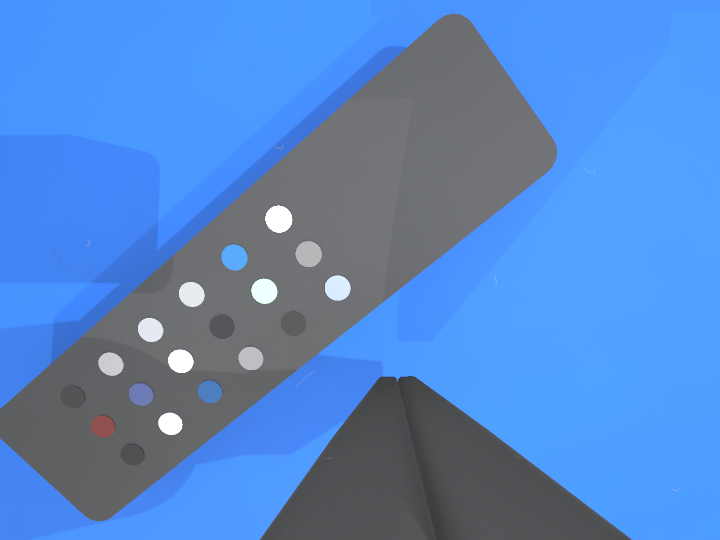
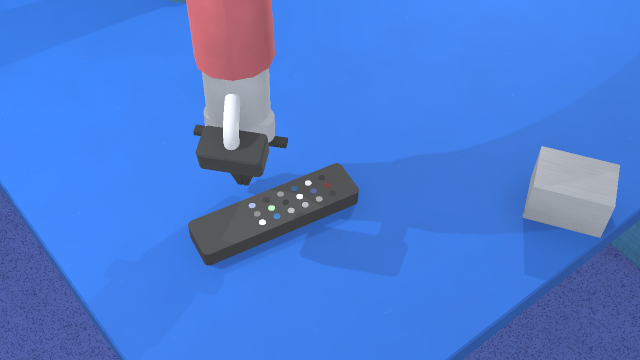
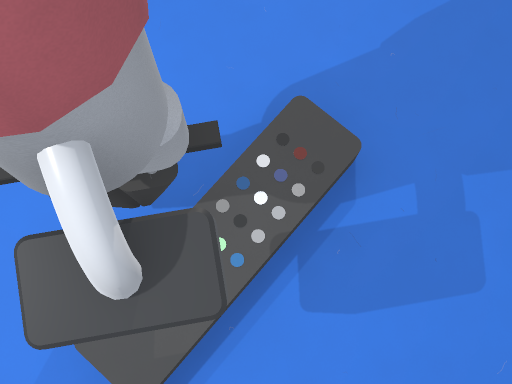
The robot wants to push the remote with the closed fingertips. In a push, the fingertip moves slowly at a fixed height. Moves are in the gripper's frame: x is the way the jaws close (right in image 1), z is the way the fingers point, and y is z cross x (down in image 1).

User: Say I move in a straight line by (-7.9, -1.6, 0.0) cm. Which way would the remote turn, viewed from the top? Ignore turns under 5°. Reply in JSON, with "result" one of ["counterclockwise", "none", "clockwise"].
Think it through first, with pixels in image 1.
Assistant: The push goes from (397, 393) to (135, 346).
In image 1, it goes mostly left.
The center of mass is at (263, 292). Projected to the push's height, it's at (260, 295).
The push's line passes below the center of mass.
Pushing left, below the center of mass, turns it clockwise.
Answer: {"result": "clockwise"}
